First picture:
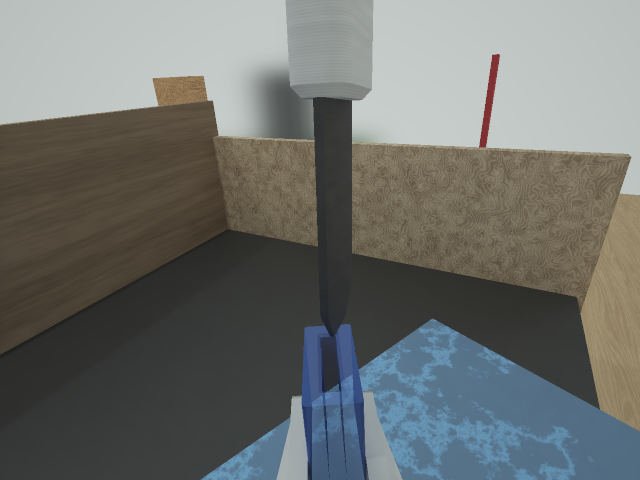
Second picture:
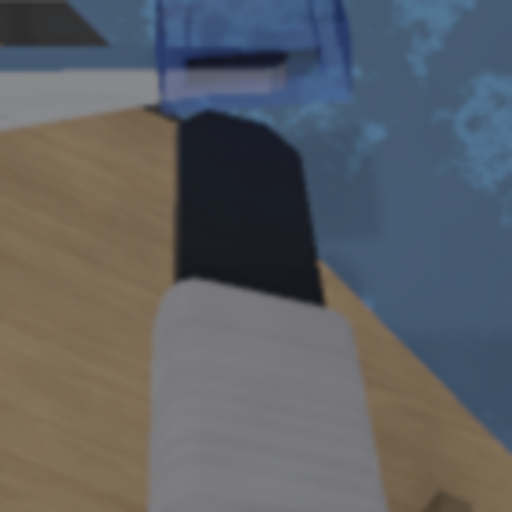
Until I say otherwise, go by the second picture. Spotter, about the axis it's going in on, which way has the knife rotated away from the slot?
Clockwise

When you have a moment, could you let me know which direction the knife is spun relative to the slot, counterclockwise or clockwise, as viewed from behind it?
Clockwise

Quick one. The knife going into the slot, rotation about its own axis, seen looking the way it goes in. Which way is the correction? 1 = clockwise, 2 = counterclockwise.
2

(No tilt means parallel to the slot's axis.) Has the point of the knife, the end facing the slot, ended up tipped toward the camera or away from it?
Toward the camera

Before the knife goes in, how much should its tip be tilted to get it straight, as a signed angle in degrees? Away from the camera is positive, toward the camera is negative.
+2°

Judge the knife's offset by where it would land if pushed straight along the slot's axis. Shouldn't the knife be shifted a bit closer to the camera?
Yes

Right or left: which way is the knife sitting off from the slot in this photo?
left
